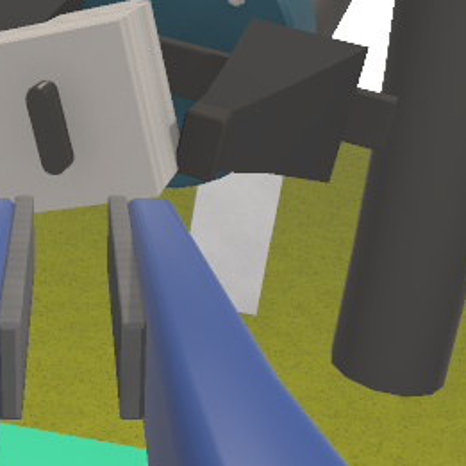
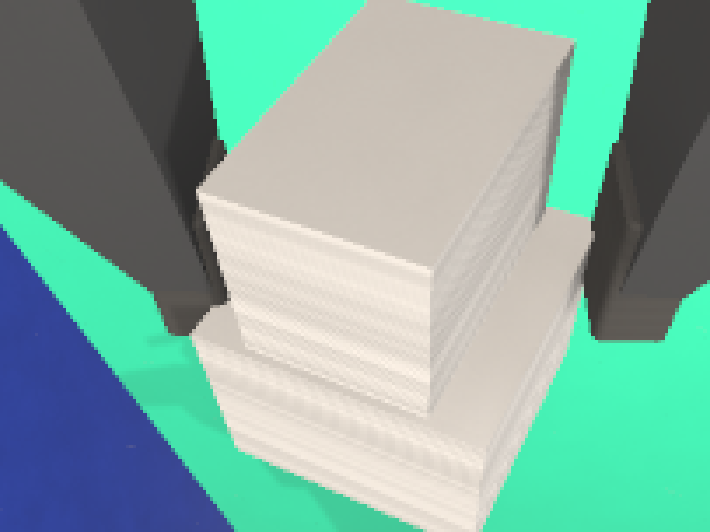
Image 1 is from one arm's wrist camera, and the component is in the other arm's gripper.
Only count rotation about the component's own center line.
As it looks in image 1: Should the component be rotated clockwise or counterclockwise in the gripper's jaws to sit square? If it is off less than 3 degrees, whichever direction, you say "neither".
clockwise
